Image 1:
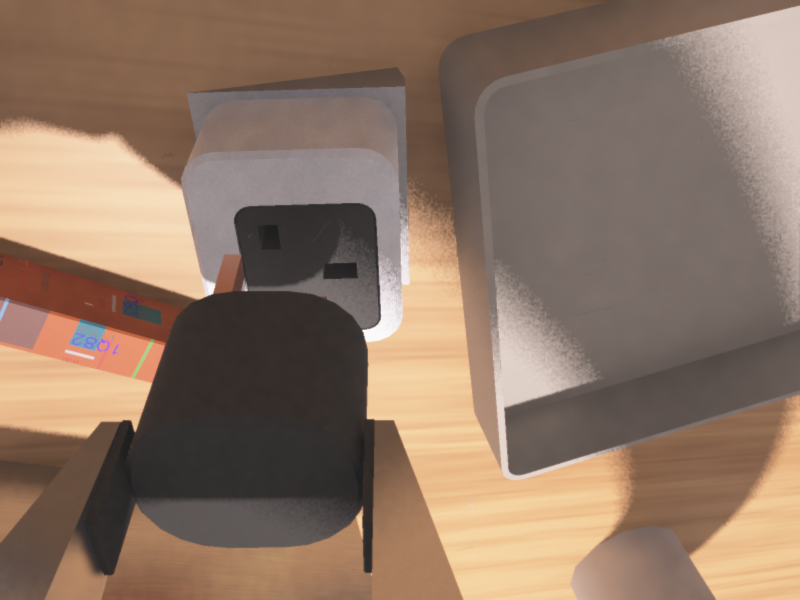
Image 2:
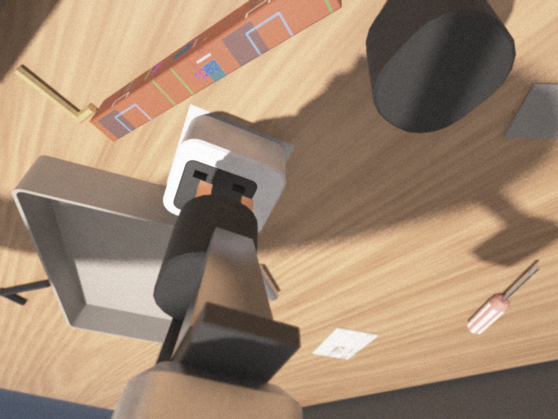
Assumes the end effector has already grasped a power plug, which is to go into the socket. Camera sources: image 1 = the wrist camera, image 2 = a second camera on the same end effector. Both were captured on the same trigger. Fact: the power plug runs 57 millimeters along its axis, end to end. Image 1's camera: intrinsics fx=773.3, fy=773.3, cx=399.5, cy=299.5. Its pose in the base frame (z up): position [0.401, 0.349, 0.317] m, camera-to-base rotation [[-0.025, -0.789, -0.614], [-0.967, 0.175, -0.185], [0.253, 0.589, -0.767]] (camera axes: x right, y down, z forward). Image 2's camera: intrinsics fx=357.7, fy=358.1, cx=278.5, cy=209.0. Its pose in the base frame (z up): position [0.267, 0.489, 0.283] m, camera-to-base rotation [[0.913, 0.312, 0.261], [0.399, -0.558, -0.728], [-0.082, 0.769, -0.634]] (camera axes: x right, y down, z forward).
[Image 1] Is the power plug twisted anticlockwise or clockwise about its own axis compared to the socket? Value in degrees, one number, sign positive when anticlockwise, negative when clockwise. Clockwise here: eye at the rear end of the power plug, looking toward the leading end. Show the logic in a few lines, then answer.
Across its leading end, its midline runs from (232, 301) to (327, 301)
Matched to the socket, that would run from (232, 303) to (327, 300)
So it's rolled about 2° clockwise
Answer: -2

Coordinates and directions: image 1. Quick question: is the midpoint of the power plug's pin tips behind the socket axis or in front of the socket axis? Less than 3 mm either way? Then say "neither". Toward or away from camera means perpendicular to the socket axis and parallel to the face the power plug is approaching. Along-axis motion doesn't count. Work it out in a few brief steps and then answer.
Image 1: leading end at (279, 301), socket at (311, 271)
Image 2: leading end at (219, 206), socket at (214, 195)
Let g be the gap along the axis, d the offset away from image 1's camera, and s the offset to the right in image 1
s ≈ -6.6 mm
In image 1 it looks 8.2 mm out along the axis: 0.59 g + 0.81 d + 0.02 s = 8.2
In image 2 it looks 5.0 mm out along the axis: 0.6 g - 0.29 d + 0.75 s = 5.0
Solving: g = 15.9 mm, d = -1.3 mm
Answer: neither
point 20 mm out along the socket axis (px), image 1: (304, 320)
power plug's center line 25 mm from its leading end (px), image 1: (267, 372)
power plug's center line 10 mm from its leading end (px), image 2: (217, 218)
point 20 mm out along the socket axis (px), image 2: (209, 217)
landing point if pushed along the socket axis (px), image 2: (223, 188)
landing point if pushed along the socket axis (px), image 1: (286, 263)

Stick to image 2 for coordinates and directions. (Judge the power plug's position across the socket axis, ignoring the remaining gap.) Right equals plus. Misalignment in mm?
3.8 mm

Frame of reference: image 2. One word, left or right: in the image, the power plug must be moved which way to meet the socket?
left
